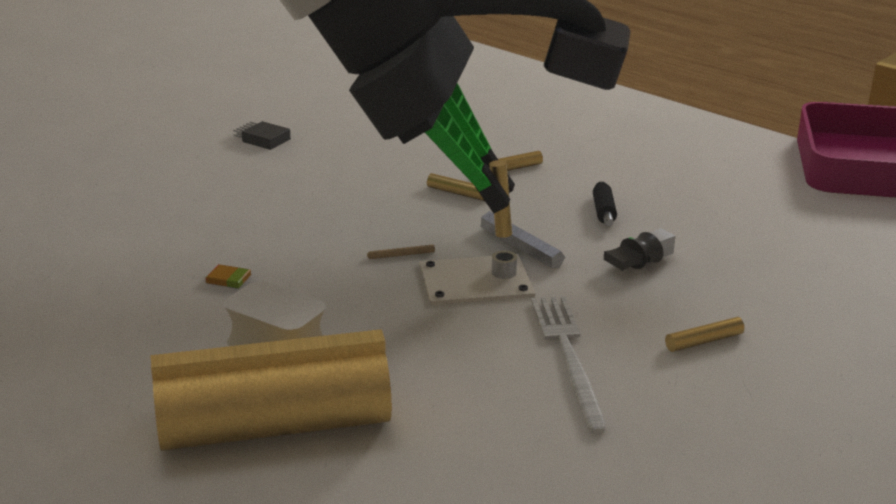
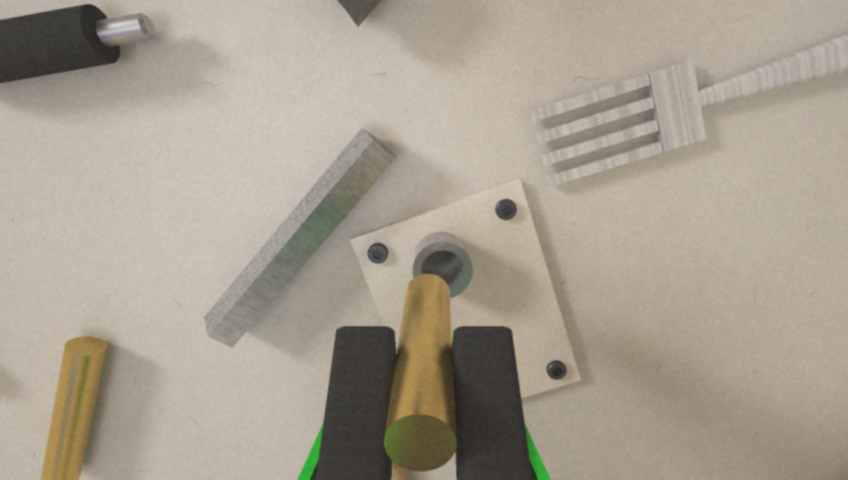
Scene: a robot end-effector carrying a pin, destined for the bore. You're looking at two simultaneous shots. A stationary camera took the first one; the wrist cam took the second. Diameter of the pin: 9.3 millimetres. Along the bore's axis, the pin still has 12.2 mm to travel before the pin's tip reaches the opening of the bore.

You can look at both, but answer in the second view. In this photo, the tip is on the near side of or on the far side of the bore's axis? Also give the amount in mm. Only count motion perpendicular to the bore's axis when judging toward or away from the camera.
far side, 0.9 mm
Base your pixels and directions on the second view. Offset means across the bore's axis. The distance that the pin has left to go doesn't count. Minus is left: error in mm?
-3.6 mm
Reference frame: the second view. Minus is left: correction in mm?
3.6 mm
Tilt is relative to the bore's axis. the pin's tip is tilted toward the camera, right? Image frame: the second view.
yes
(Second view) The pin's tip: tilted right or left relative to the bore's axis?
right
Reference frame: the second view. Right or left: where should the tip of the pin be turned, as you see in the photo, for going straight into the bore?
left
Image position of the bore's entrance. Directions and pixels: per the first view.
(504, 256)
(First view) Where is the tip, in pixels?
(504, 234)
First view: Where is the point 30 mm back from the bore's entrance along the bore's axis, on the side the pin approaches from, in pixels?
(506, 208)
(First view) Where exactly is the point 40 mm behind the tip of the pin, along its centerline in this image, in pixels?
(498, 166)
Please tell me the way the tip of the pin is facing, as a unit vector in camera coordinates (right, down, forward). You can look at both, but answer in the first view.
[0.10, 0.90, 0.43]
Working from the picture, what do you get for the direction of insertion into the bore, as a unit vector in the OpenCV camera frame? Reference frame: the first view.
[-0.01, 0.88, 0.48]
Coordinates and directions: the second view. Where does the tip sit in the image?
(427, 294)
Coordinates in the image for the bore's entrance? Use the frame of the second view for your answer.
(442, 271)
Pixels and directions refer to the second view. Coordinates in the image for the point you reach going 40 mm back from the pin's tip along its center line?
(420, 432)
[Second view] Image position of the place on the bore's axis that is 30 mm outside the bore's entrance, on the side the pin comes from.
(449, 324)
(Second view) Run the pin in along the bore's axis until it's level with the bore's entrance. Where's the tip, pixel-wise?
(427, 275)
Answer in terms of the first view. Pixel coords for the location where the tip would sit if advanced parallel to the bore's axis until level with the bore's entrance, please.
(503, 253)
